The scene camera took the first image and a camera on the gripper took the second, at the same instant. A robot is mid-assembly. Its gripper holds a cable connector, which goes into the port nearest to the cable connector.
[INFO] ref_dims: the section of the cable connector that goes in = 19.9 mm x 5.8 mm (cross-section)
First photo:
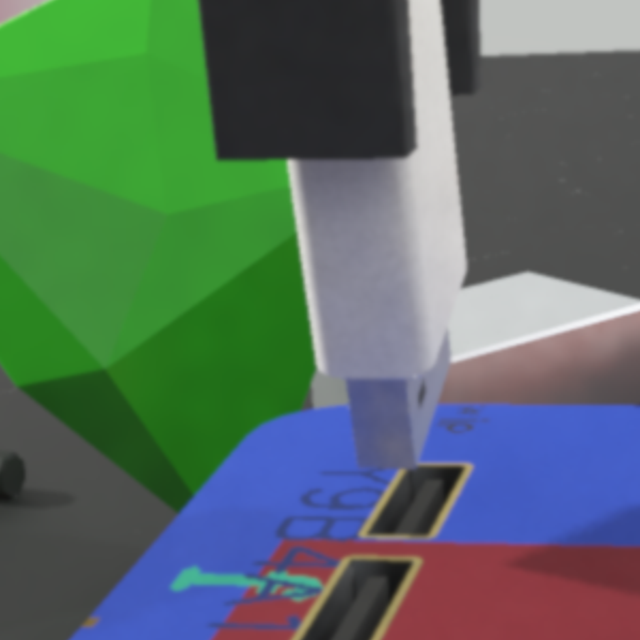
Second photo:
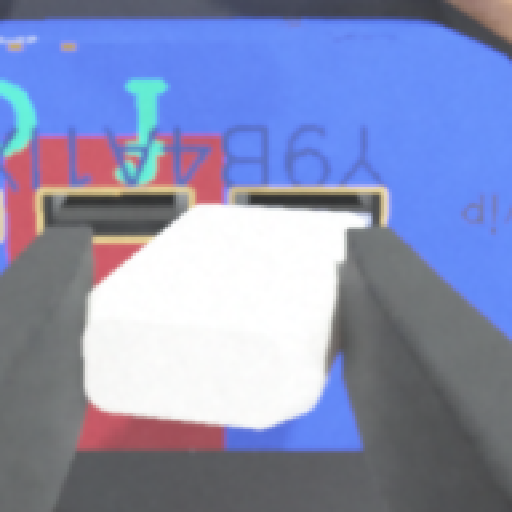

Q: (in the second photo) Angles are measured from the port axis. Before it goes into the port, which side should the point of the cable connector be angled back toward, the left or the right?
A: It should be angled back toward the left.
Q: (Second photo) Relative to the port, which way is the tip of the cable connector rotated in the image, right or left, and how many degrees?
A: Right, 15 degrees
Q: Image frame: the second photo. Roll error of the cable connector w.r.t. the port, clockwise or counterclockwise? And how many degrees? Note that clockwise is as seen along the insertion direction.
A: 0°
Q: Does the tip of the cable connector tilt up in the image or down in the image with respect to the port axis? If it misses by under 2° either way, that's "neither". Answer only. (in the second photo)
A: neither
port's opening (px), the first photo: (418, 499)
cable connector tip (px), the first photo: (406, 413)
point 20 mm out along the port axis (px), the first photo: (407, 312)
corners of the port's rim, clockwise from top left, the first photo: (409, 465), (467, 466), (428, 536), (365, 535)
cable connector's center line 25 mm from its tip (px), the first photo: (379, 193)
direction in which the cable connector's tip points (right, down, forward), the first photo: [0.08, 0.87, 0.49]
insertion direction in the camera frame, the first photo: [0.05, 0.97, 0.25]
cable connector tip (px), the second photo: (294, 232)
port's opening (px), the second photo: (307, 214)
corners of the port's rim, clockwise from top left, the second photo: (233, 192), (382, 191), (381, 236), (233, 237)
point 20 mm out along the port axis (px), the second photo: (319, 252)
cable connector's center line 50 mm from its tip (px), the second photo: (182, 370)
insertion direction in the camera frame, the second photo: [0.02, -0.16, 0.99]
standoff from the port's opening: 10.2 mm
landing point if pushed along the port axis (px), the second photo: (289, 213)
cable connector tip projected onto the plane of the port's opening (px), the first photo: (412, 508)
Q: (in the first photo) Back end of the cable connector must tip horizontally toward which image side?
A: Right
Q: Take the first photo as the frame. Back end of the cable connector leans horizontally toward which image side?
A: Left
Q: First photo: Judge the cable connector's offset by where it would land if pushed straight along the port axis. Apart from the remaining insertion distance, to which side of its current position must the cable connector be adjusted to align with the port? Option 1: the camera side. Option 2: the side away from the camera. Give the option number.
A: 2
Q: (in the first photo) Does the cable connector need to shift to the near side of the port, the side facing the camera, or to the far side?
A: far
